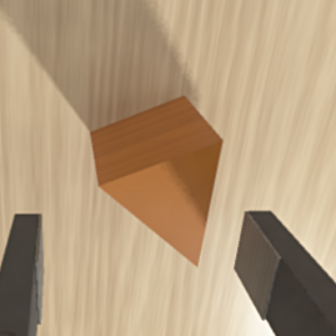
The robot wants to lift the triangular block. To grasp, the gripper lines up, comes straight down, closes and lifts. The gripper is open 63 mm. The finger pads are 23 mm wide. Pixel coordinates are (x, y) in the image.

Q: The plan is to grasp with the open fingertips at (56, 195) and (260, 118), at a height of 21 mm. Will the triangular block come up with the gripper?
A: Yes.
